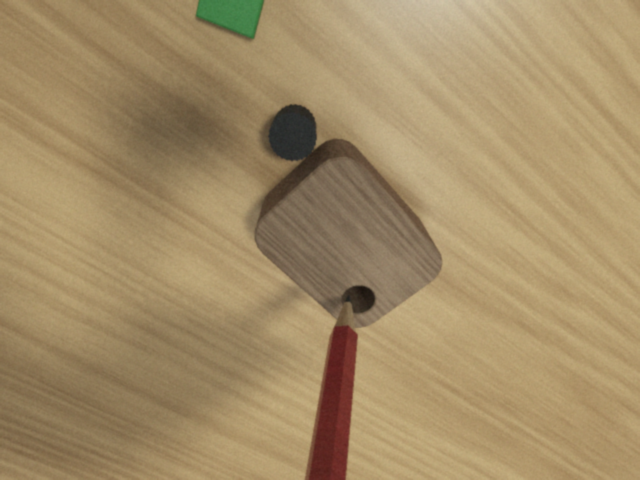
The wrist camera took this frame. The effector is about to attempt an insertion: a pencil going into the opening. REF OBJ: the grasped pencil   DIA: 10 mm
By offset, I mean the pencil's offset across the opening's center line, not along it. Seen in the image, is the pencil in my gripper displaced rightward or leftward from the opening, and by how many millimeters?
Leftward, 3.5 mm
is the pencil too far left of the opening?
yes
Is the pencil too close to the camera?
Yes.
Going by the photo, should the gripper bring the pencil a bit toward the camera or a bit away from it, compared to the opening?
A bit away from the camera, 3.5 mm.
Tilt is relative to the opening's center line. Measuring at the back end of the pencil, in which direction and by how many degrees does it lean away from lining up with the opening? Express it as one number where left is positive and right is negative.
+9°
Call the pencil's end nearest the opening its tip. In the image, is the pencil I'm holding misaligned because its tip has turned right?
Yes
